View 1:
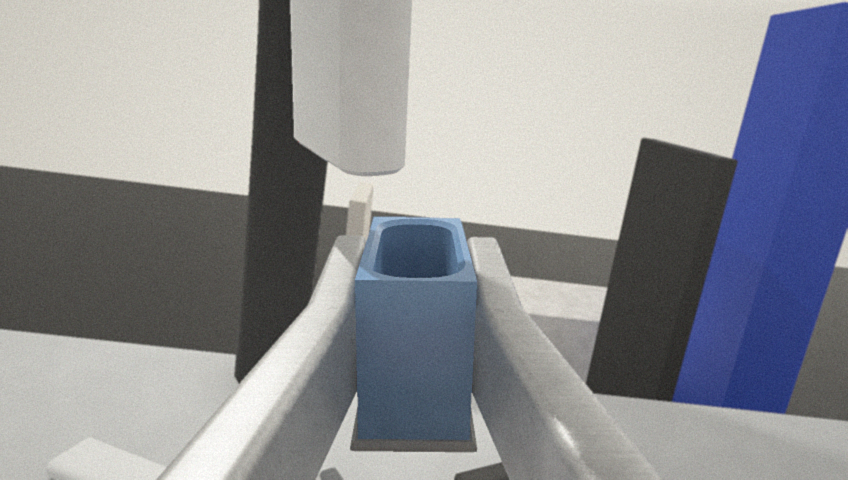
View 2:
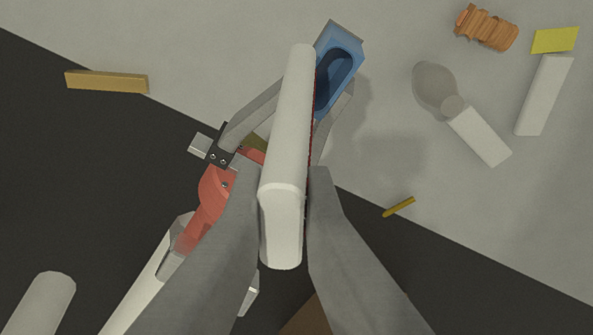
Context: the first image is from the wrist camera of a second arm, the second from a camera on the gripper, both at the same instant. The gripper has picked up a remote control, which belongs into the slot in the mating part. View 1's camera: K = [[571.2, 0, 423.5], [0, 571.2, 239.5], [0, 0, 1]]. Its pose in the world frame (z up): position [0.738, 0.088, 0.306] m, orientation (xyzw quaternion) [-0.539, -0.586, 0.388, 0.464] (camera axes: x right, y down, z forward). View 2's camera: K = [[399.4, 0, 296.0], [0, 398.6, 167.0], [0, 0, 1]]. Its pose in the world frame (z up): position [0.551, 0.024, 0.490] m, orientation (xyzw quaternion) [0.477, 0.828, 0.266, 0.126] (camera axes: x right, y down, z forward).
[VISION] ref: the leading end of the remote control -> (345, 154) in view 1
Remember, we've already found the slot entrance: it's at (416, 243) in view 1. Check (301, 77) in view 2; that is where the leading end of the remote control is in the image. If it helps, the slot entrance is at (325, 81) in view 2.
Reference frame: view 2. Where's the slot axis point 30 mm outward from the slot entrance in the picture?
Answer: (325, 101)
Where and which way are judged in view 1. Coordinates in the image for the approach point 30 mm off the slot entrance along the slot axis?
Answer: (418, 108)
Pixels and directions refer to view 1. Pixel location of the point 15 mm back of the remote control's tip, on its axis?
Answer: (345, 84)
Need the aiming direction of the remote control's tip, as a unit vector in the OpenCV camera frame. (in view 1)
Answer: [-0.06, 0.93, 0.37]
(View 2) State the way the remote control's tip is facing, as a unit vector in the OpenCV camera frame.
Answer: [0.07, -0.60, 0.79]
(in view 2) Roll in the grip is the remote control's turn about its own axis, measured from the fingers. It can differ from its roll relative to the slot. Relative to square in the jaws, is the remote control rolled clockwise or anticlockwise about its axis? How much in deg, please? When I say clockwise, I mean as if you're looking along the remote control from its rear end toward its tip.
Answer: 0°
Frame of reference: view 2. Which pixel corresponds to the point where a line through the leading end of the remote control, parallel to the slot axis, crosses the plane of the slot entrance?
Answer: (303, 65)
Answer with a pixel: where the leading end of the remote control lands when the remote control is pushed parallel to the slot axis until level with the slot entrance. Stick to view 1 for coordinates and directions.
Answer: (347, 241)
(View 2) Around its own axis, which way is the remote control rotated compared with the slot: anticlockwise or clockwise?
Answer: anticlockwise
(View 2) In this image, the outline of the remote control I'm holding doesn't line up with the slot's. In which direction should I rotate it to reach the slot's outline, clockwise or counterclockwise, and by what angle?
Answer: Clockwise, 29°.
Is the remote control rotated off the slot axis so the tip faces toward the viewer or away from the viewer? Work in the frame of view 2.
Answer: toward
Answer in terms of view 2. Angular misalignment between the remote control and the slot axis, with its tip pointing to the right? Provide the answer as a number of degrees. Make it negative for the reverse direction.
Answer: 0
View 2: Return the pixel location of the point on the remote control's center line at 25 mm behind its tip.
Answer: (298, 99)
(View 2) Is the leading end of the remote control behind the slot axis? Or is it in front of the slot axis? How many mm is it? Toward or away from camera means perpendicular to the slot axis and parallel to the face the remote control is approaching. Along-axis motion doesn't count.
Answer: in front, 8.6 mm
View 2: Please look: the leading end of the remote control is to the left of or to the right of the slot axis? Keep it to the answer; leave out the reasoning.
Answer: left
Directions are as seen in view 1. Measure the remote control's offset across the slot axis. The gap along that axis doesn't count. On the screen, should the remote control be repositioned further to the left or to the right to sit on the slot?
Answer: It should be repositioned further to the right.
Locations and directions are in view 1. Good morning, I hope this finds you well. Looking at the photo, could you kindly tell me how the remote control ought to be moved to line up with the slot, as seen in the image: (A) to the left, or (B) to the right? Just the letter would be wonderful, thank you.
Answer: B
